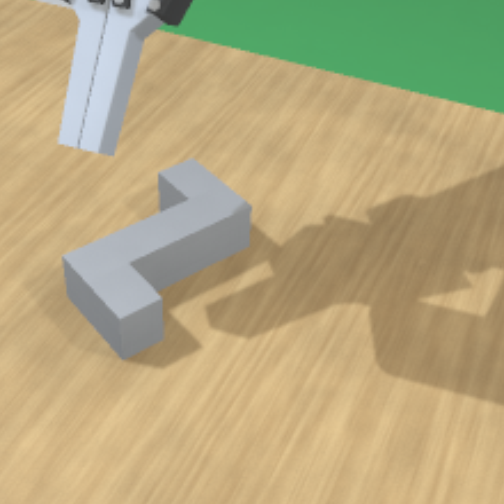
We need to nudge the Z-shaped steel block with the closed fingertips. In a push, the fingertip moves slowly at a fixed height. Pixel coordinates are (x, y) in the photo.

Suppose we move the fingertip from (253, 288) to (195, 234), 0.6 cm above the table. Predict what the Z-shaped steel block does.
It slides, and turns counterclockwise by about 35° (seen from above).
